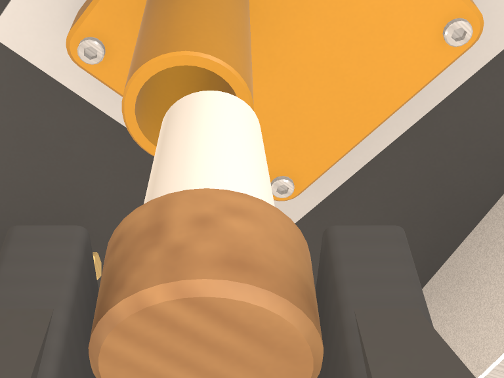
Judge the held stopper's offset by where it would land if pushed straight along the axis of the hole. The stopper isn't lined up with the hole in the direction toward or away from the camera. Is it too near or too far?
Too near

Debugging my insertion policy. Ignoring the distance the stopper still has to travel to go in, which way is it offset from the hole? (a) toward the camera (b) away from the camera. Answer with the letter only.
a

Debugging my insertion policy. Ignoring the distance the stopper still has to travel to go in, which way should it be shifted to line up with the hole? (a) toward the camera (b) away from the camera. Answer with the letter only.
b

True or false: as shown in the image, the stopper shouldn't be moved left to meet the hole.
False
